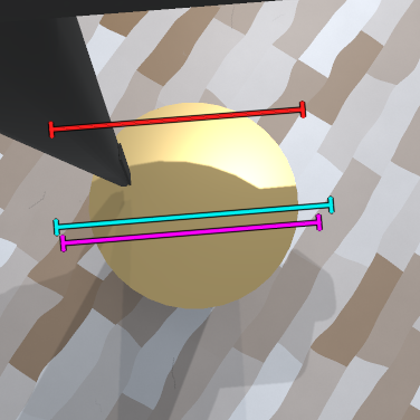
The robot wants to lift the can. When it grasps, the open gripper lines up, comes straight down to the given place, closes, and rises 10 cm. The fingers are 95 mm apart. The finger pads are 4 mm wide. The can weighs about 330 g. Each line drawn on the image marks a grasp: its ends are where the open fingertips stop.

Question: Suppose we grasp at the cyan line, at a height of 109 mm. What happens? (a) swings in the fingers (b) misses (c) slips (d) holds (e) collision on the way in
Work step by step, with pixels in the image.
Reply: Open fingertips: (56, 227) and (331, 204)
Way in: clear.
The fingers overlap it by 13 mm from their tips.
Width at the pads: 65 mm
Once gripped, the pads press on it about 5° from head-on.
Weight: about 330 g
Center of mass: (184, 226), 3 mm horizontally from the middle of where it's gripped
The pads can hold that.
Answer: d
